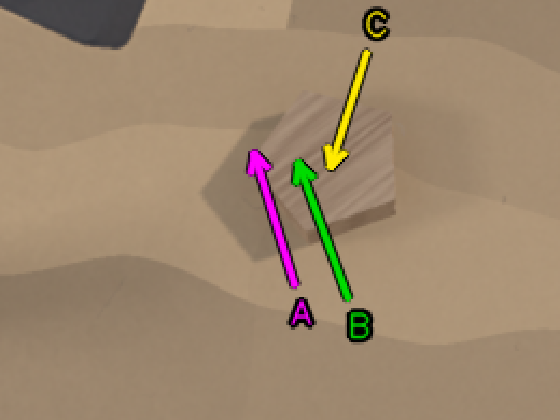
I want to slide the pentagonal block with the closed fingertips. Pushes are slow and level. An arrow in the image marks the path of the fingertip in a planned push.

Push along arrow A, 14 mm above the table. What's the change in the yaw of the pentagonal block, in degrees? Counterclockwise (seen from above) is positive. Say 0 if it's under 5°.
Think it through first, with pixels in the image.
The push goes from [294, 284] to [254, 153].
In the image, it goes mostly up.
The center of mass is at [330, 166]. Projected to the push's height, it's at [329, 162].
The push's line passes left of the center of mass.
Pushing up, left of the center of mass, turns it clockwise.
Answer: -15
